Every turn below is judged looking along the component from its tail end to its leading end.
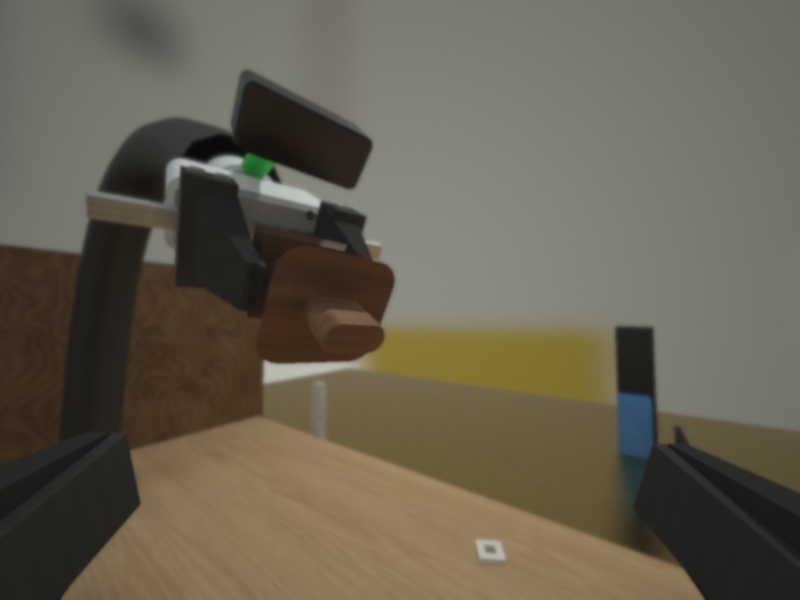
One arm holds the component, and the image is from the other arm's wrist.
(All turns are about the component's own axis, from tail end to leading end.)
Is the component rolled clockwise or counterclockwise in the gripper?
Counterclockwise

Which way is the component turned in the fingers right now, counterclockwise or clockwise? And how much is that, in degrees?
Counterclockwise, 4°

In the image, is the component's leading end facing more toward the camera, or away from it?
Toward
